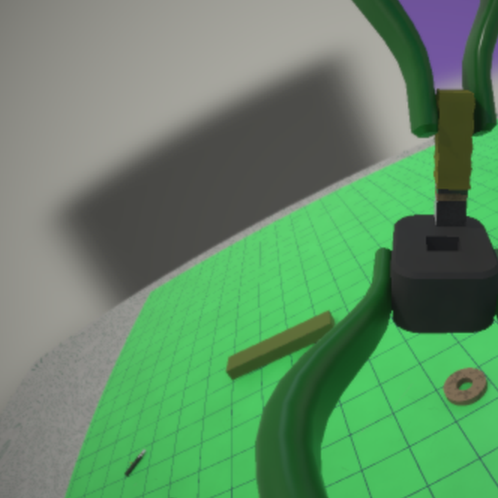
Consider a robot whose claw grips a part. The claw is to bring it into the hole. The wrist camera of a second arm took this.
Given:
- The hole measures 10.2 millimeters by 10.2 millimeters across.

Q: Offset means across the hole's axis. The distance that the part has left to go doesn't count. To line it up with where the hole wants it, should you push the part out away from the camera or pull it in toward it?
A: Pull in
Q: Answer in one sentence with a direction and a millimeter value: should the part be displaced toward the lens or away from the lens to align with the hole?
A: It should be displaced 17.5 mm toward the lens.
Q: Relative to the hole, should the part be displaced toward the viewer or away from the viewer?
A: Toward the viewer
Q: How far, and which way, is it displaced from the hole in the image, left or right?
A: 1.6 mm right
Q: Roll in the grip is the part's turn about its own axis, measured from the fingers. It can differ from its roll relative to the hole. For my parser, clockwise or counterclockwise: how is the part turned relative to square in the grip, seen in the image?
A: clockwise
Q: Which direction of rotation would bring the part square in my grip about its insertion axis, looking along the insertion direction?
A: Counterclockwise
